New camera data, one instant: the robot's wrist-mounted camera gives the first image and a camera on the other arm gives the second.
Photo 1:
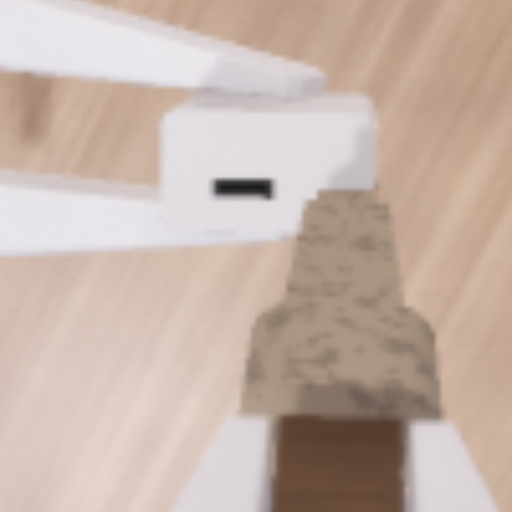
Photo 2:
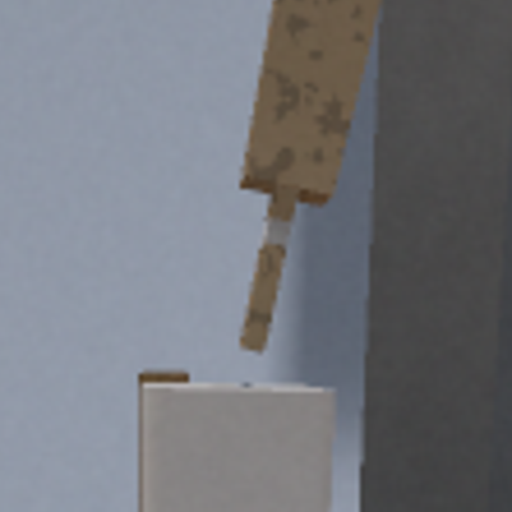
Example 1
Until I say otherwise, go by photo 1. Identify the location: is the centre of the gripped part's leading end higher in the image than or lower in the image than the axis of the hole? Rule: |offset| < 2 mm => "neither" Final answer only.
neither
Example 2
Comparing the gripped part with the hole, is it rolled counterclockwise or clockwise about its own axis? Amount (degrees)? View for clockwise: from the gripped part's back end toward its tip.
0°
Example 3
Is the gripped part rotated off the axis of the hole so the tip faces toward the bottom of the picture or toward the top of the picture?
Up
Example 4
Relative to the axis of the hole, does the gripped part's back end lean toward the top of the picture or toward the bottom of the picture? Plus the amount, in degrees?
Down, 11°
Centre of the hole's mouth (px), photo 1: (243, 188)
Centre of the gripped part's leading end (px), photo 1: (347, 196)
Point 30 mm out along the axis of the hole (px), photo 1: (223, 222)
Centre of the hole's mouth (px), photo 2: (257, 387)
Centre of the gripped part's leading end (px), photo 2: (251, 349)
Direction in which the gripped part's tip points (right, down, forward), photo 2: [-0.21, 0.96, 0.17]
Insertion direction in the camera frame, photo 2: [-0.02, 0.98, 0.19]
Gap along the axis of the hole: 3 mm
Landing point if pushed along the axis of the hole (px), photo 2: (250, 384)
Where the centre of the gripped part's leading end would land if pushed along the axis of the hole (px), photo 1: (347, 193)
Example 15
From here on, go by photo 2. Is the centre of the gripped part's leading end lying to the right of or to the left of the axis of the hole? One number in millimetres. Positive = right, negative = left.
-1
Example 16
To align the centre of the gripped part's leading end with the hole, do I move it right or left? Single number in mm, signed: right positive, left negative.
1
